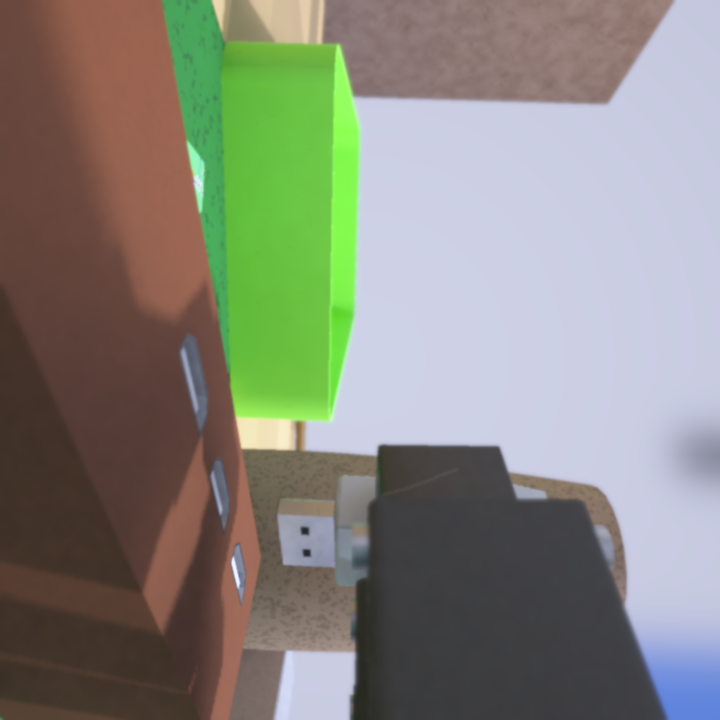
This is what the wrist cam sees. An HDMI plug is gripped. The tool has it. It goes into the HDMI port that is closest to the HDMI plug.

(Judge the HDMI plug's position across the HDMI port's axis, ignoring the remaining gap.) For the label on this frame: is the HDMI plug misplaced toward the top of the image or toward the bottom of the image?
Bottom
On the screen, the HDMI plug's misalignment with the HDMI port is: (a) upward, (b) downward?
(b) downward
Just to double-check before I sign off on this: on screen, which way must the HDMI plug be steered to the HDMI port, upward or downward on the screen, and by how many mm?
Upward, 5.2 mm
